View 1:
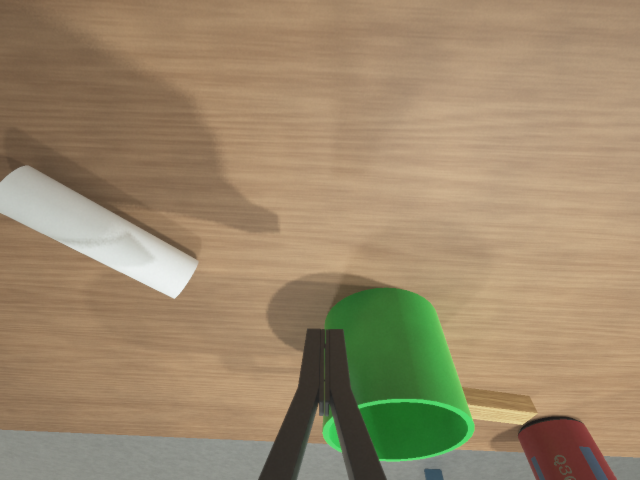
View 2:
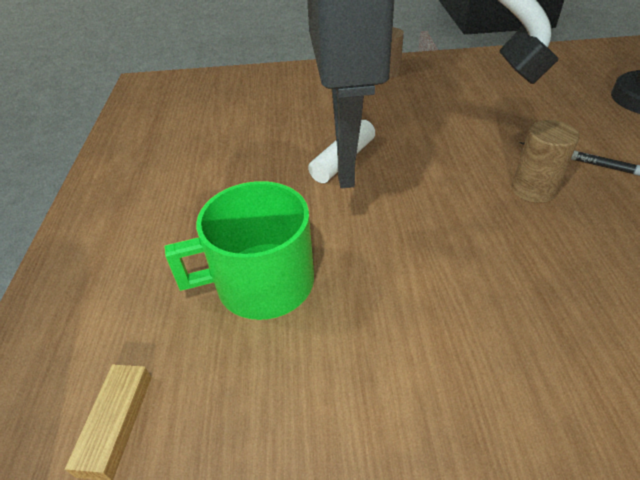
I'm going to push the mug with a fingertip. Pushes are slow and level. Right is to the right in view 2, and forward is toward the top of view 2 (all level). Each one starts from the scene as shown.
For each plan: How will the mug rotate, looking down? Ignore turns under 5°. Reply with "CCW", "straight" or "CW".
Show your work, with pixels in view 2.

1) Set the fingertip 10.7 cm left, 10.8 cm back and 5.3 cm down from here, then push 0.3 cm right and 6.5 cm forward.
Center of mass: (254, 257)
Path: (214, 327) to (230, 264)
Looking along the push, its line passes 2.5 cm left of the center of mass.
Pushing on the left turns it clockwise.
Answer: CW

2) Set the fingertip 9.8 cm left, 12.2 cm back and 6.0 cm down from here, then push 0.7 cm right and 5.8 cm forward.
Center of mass: (254, 257)
Path: (226, 346) to (244, 287)
Looking along the push, its line passes 1.0 cm left of the center of mass.
Pushing on the left turns it clockwise.
Answer: CW

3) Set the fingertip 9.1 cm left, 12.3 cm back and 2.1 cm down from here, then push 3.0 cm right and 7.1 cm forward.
Center of mass: (254, 257)
Path: (225, 318) to (274, 244)
Looking along the push, its line passes 1.7 cm right of the center of mass.
Pushing on the right turns it counterclockwise.
Answer: CCW

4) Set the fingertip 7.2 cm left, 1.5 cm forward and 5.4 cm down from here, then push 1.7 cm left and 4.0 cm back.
Center of mass: (254, 257)
Path: (271, 219) to (249, 250)
Looking along the push, its line passes 2.0 cm right of the center of mass.
Pushing on the right turns it counterclockwise.
Answer: CCW

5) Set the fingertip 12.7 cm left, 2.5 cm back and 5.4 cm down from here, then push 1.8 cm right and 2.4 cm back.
Center of mass: (254, 257)
Path: (208, 250) to (224, 270)
Looking along the push, its line passes 2.1 cm right of the center of mass.
Pushing on the right turns it counterclockwise.
Answer: CCW
